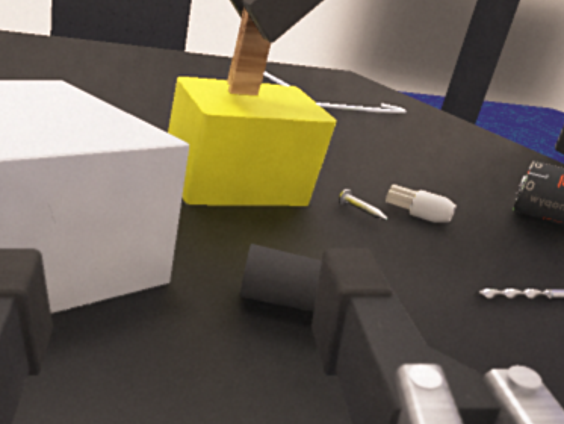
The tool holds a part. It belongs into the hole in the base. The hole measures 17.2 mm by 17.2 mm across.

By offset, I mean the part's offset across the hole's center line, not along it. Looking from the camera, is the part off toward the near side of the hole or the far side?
Near side

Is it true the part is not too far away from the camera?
Yes

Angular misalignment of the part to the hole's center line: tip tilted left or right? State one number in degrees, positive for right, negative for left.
0
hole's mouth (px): (239, 89)
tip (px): (238, 89)
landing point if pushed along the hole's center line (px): (236, 97)
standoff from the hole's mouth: 4.4 mm
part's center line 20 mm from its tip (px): (247, 50)
